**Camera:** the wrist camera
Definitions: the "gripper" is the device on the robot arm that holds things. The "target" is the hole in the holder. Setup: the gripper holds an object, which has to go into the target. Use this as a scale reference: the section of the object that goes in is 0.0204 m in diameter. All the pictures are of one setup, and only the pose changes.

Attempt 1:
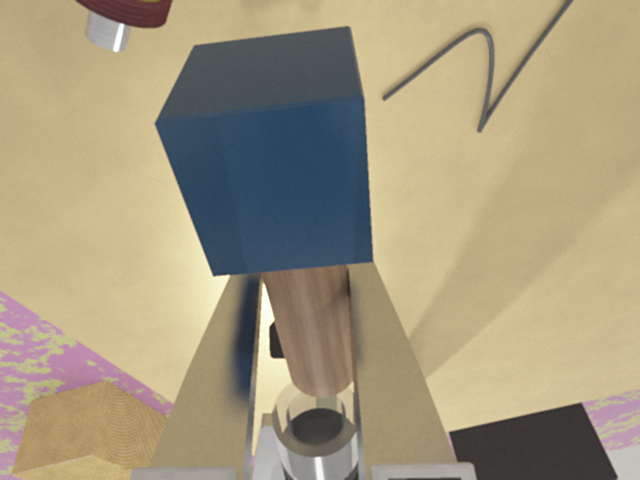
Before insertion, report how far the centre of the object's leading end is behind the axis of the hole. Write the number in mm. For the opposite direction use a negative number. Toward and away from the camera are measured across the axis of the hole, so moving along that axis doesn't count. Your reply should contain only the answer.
-2.4
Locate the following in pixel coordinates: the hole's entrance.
(315, 412)
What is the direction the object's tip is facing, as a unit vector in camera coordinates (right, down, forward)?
[0.11, 0.74, 0.66]

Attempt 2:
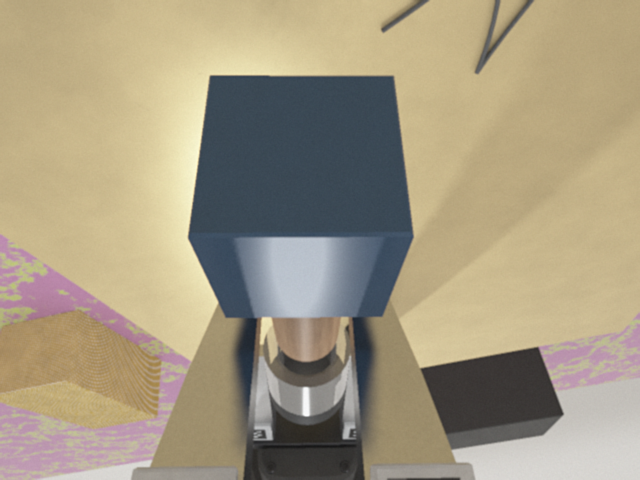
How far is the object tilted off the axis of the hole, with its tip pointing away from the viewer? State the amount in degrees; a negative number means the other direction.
13
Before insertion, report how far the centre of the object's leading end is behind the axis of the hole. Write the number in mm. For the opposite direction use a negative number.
-2.0
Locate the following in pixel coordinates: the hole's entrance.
(307, 345)
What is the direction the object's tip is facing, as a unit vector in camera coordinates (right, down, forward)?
[-0.02, 0.48, 0.88]

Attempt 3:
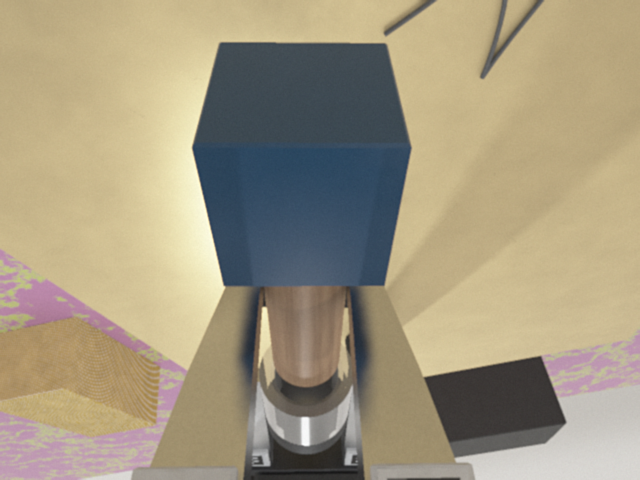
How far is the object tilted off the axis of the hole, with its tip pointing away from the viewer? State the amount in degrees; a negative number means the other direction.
0
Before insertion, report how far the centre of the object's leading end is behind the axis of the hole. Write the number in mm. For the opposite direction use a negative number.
0.0
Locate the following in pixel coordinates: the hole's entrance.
(306, 370)
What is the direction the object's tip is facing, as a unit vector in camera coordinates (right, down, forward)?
[-0.02, 0.67, 0.75]

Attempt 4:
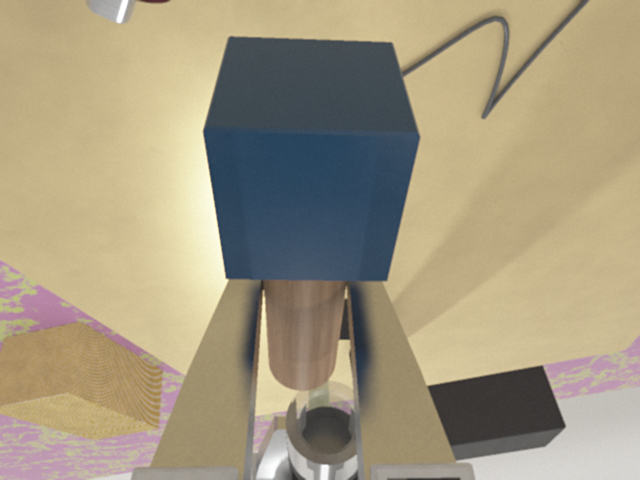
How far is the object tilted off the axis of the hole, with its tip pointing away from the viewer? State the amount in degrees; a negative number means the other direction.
-2
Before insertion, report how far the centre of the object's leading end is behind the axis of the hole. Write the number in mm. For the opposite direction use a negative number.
3.2
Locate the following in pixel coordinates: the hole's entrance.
(327, 420)
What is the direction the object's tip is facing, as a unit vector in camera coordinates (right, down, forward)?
[-0.04, 0.69, 0.72]

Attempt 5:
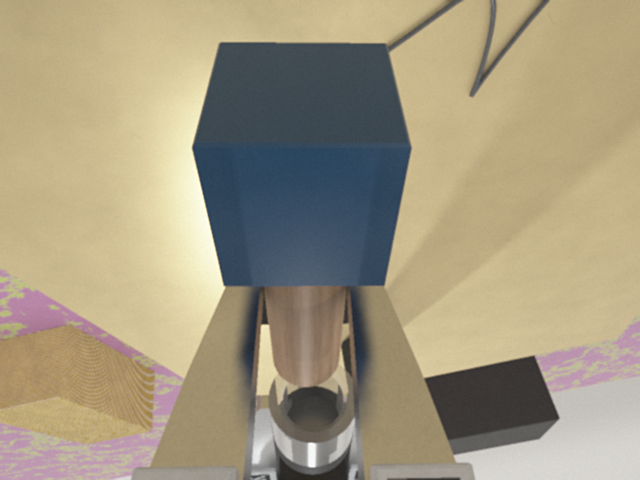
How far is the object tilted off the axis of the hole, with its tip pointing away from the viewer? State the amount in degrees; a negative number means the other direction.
0
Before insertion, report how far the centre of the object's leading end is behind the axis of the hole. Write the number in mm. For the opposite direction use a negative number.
2.7
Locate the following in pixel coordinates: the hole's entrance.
(313, 397)
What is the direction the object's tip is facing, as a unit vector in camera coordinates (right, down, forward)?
[-0.02, 0.67, 0.75]

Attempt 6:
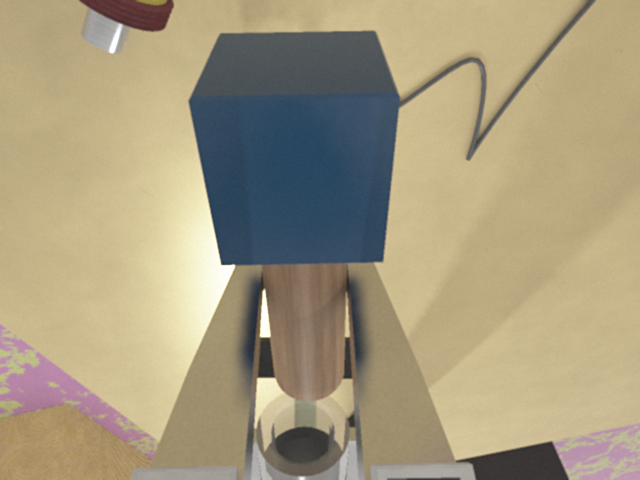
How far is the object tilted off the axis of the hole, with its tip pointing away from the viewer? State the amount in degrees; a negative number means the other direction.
2
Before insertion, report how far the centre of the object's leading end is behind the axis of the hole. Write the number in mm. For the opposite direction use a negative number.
2.9
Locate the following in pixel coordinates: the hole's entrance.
(303, 429)
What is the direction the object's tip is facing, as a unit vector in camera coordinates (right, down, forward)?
[0.01, 0.77, 0.64]

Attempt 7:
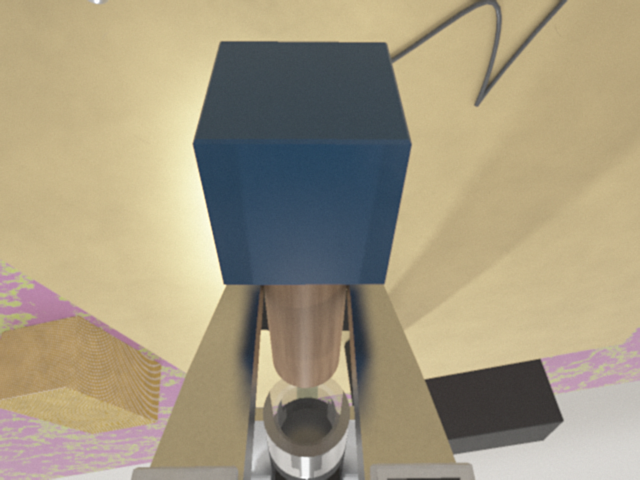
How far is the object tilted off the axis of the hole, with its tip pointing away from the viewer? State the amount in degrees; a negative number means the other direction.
-1
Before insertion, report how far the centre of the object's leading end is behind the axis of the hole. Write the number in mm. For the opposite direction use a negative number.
4.6
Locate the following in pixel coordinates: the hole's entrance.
(306, 411)
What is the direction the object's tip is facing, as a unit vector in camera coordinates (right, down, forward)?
[-0.02, 0.67, 0.74]
